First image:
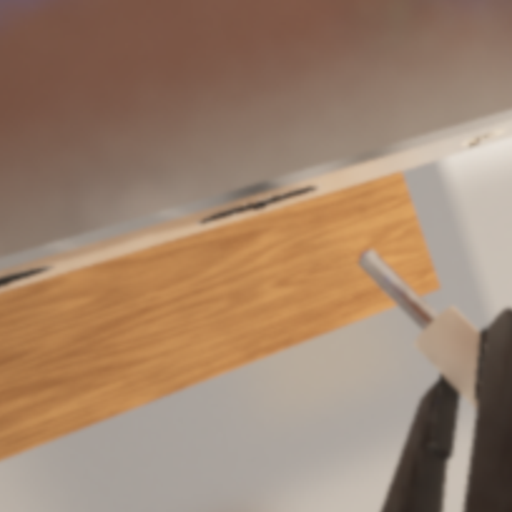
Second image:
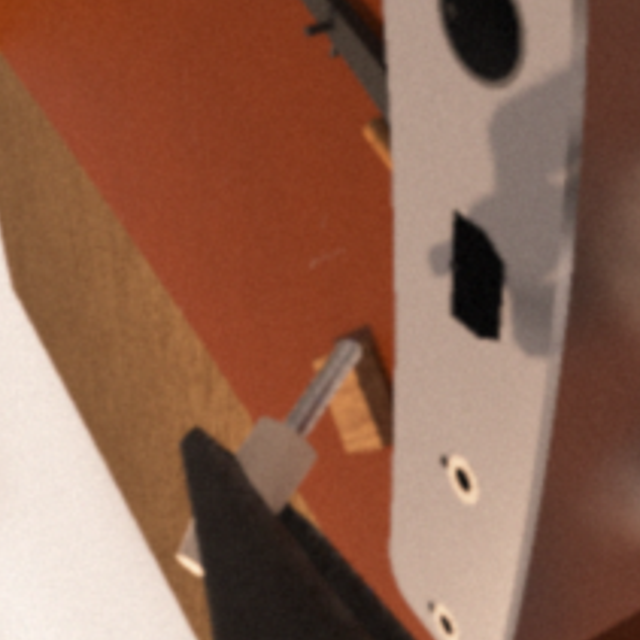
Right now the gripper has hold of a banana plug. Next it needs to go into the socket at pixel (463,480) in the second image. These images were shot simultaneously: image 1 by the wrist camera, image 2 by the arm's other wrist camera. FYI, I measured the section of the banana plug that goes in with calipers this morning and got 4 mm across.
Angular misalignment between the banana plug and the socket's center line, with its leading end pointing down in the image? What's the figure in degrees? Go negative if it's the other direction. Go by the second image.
-31
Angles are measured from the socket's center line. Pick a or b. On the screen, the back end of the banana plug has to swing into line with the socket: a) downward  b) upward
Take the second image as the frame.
b
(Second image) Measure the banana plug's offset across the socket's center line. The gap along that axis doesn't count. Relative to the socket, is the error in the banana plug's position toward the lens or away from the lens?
Toward the lens
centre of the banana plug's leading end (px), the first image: [363, 255]
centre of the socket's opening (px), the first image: [483, 137]
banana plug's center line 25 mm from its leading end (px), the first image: [460, 353]
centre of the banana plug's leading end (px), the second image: [351, 344]
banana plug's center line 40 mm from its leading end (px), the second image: [201, 561]
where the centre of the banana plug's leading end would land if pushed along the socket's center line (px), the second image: [418, 318]
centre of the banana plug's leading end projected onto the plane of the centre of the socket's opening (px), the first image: [339, 186]
